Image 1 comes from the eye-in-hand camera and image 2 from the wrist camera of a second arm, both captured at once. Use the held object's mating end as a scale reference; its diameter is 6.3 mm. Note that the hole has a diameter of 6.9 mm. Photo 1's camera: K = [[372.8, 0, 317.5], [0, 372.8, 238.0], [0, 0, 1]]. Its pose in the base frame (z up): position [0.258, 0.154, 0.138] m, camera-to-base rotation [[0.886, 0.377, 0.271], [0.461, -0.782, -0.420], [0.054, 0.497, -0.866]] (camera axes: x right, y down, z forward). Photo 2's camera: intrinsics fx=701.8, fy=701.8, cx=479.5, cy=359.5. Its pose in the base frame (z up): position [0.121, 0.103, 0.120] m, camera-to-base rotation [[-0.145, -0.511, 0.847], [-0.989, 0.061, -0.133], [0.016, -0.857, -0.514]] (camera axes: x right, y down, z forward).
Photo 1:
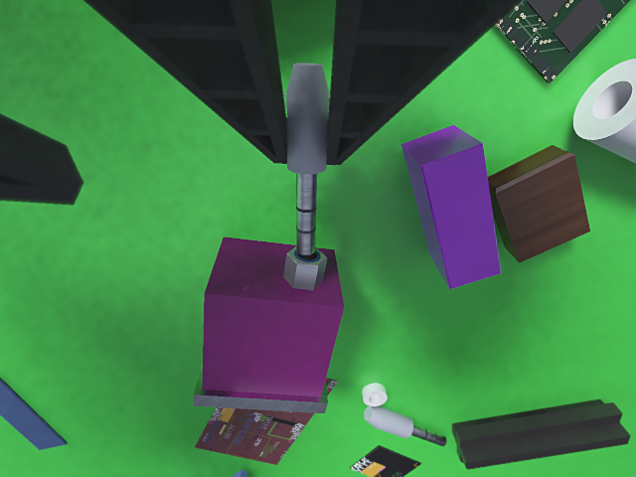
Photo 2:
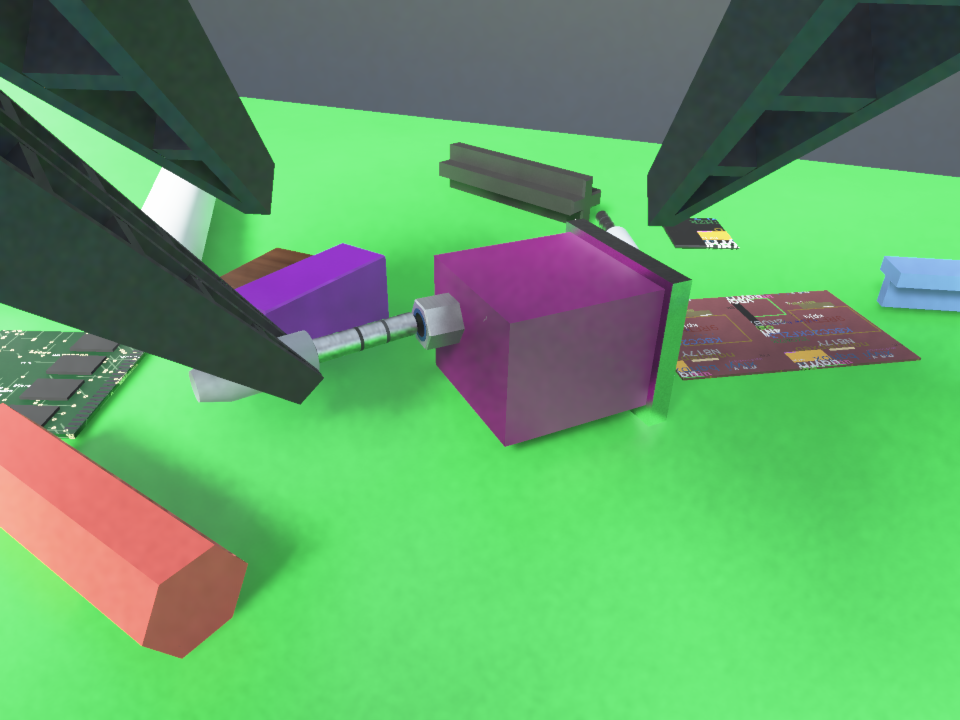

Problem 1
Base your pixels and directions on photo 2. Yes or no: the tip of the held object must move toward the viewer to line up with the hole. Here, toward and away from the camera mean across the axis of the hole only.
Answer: no
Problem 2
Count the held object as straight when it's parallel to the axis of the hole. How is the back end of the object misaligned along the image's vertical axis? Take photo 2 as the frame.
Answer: Tilted down
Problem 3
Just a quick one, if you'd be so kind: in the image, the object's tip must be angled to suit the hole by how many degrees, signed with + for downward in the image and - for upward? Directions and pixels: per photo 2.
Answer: +4°
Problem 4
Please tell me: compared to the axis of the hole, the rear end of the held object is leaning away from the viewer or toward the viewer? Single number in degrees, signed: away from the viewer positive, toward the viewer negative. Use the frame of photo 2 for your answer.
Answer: -7
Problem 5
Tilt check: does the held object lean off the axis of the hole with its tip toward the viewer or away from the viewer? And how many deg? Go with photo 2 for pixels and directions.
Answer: 7° away
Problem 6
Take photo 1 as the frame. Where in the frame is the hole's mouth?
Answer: (307, 254)
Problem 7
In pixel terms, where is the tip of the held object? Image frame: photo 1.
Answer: (305, 252)
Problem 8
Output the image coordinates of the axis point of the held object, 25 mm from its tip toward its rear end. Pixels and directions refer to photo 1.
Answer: (306, 183)
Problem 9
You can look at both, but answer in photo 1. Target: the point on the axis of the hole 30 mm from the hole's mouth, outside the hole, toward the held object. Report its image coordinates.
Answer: (322, 173)
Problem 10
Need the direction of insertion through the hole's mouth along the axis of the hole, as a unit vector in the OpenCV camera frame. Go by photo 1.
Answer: [-0.17, 0.86, 0.48]
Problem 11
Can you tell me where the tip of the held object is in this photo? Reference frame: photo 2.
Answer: (414, 322)
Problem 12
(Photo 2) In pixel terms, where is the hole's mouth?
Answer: (419, 324)
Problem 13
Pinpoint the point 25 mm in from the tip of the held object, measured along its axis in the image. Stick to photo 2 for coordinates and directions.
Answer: (328, 347)
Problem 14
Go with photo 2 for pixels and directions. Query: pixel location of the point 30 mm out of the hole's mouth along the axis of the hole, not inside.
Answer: (311, 347)
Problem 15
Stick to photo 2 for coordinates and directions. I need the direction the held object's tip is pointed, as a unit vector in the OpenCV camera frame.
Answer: [0.83, -0.28, 0.49]
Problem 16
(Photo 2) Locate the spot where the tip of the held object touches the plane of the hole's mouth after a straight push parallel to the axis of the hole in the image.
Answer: (420, 321)
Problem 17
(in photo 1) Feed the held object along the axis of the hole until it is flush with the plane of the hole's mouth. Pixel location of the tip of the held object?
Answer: (304, 257)
